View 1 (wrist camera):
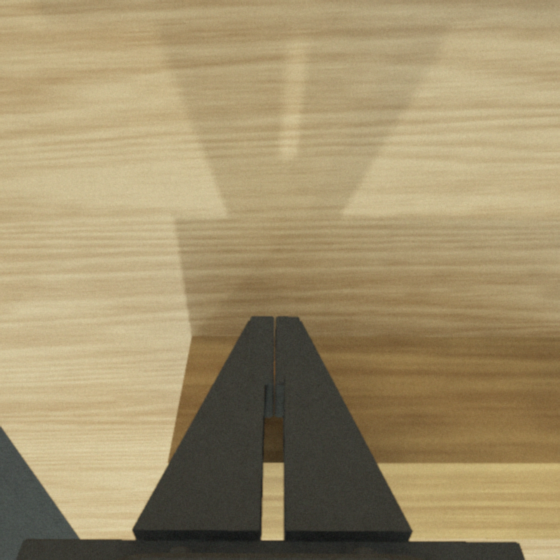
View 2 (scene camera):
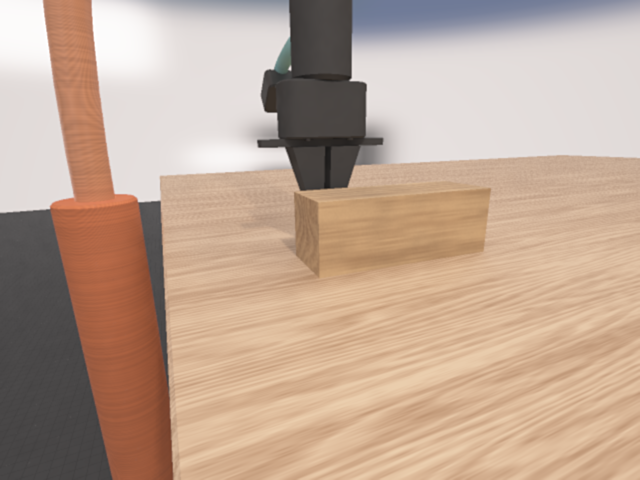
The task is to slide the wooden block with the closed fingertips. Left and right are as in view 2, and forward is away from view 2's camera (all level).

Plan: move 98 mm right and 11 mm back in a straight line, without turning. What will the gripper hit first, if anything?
The wooden block
